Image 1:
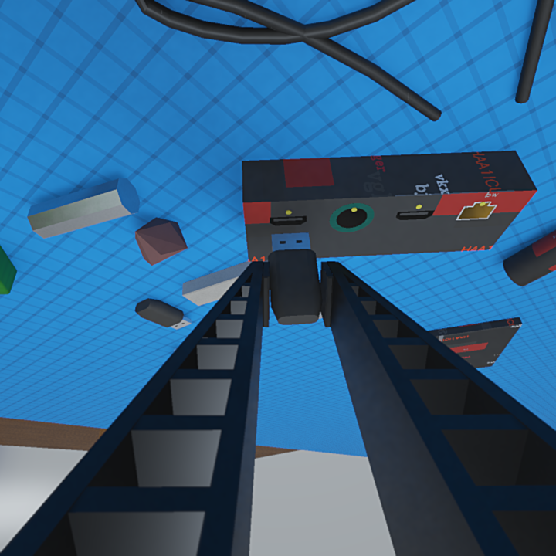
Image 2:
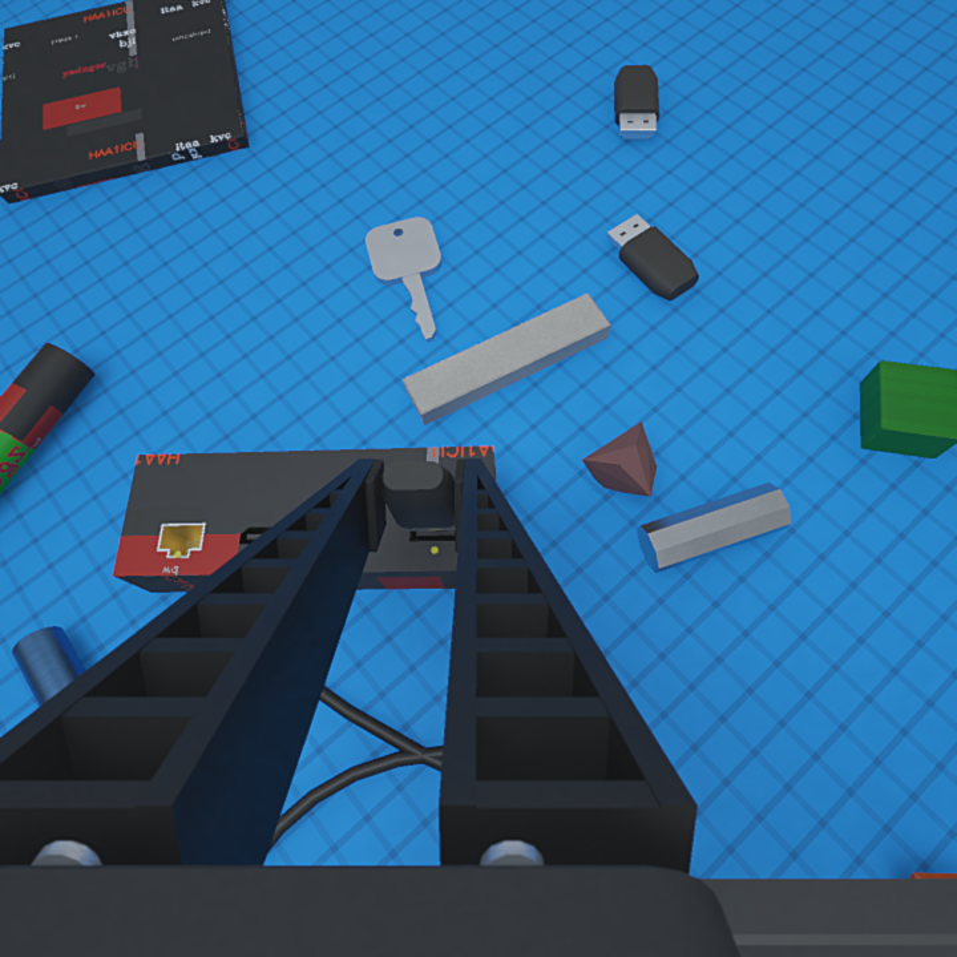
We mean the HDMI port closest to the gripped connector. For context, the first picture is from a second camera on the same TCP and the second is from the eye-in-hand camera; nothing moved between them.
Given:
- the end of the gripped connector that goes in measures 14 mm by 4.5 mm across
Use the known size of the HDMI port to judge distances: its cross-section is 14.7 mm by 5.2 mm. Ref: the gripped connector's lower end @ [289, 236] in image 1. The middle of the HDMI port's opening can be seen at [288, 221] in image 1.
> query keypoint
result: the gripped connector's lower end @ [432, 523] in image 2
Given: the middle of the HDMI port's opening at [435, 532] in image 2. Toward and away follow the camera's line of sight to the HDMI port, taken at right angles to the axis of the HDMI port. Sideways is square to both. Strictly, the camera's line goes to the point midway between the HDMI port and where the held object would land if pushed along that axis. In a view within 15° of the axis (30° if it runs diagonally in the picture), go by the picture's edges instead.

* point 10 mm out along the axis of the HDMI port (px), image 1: [290, 241]
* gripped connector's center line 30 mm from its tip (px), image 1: [296, 306]
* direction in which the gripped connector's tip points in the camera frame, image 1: [-0.07, -0.85, 0.52]
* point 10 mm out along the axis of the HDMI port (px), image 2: [430, 521]
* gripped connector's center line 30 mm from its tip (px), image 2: [416, 483]
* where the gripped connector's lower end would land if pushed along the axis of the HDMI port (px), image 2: [435, 531]
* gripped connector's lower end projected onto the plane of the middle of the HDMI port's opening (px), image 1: [288, 221]
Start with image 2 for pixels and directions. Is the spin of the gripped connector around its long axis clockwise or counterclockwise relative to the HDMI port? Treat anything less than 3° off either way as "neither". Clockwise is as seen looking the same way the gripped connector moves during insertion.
neither
